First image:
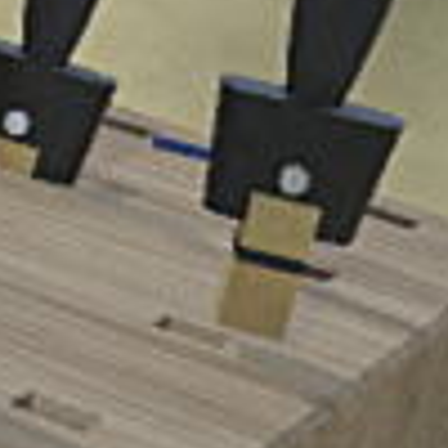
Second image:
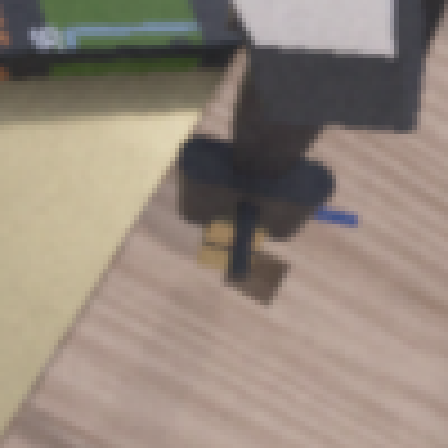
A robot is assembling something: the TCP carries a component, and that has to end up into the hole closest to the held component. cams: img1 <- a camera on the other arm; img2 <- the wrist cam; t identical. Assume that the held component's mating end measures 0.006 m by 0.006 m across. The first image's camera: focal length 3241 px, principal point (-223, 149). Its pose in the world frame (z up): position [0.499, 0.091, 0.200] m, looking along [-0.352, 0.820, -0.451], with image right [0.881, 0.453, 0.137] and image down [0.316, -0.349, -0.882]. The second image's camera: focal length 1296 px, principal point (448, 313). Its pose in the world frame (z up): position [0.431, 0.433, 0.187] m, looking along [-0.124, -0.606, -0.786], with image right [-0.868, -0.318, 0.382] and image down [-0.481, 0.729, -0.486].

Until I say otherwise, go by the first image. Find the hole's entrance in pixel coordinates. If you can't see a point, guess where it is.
(193, 329)
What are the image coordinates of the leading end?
(248, 323)
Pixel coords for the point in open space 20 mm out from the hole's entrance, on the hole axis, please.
(255, 121)
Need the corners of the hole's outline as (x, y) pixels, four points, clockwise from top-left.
(151, 324), (172, 312), (235, 335), (216, 347)
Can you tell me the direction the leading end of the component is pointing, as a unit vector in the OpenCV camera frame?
[-0.23, 0.93, 0.28]
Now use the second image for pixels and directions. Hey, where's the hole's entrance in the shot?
(256, 273)
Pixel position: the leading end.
(225, 247)
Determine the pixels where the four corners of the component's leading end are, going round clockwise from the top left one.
(203, 219), (254, 230), (247, 276), (196, 266)
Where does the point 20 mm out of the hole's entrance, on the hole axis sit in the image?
(285, 213)
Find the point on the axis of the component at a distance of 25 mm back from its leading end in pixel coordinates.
(263, 154)
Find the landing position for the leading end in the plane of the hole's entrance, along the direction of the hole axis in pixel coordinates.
(222, 254)
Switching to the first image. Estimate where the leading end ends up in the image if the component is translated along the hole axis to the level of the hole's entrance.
(240, 347)
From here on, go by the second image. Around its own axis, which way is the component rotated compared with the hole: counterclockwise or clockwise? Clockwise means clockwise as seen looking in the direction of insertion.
counterclockwise
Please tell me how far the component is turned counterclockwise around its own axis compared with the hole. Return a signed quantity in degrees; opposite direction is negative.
19
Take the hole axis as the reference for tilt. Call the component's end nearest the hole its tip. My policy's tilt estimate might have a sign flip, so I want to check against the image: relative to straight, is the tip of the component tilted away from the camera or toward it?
The tip is tilted toward the camera.
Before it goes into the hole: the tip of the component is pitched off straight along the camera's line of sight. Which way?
Toward the lens
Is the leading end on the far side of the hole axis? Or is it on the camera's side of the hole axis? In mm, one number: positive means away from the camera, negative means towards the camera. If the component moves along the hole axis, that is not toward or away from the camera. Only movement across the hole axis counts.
0.5
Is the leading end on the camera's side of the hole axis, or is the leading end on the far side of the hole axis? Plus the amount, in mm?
far side, 0.5 mm
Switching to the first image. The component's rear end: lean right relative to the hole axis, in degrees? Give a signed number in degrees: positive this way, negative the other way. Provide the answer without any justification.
0
